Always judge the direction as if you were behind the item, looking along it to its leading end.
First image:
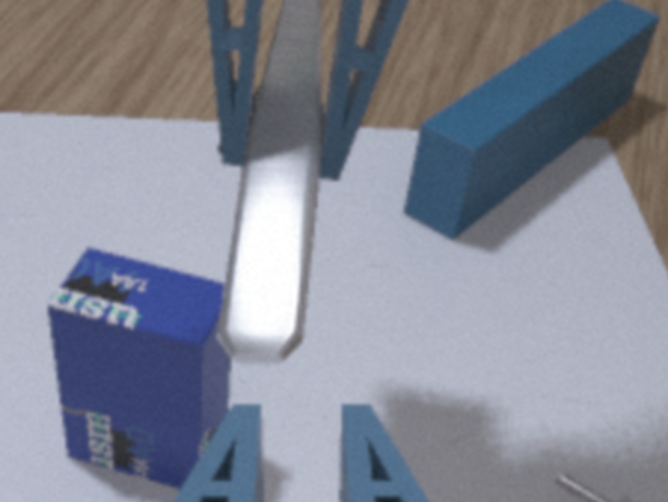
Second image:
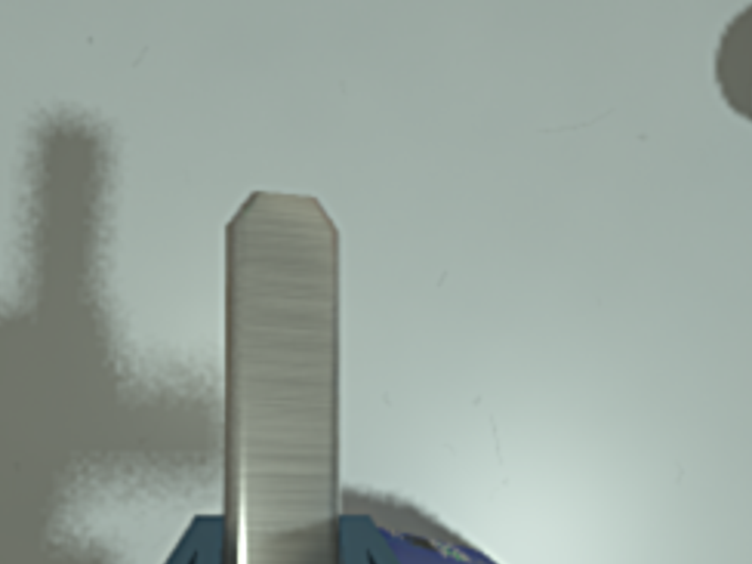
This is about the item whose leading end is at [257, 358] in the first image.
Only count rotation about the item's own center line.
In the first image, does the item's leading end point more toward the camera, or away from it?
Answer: Toward

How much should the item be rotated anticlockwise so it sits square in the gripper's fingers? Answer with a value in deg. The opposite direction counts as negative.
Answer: 14
